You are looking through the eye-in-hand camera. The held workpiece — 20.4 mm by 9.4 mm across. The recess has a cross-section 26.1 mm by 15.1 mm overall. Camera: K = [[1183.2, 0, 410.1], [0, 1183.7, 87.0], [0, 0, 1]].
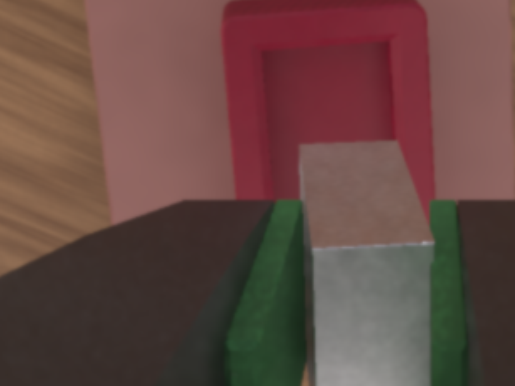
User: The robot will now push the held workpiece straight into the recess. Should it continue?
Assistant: No. Swing the held workpiece's back end 2° closer to the camera, pivoting on its leading end. Roll it 3° counterclockwise, as seen from its back end. Then slide it straight in.
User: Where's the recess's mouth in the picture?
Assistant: (334, 155)
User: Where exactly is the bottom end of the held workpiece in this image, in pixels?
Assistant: (349, 240)
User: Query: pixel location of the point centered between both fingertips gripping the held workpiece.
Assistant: (367, 281)
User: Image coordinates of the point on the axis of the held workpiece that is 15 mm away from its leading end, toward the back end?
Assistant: (363, 310)
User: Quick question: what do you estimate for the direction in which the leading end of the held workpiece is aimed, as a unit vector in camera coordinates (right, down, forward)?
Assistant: [-0.13, -0.28, 0.95]
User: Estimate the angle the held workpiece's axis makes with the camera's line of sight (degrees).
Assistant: 24
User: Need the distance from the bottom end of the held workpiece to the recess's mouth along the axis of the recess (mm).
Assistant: 25
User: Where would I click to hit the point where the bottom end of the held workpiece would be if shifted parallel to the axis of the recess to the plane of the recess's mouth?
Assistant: (332, 162)
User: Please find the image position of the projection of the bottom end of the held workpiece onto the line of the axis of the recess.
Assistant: (351, 231)
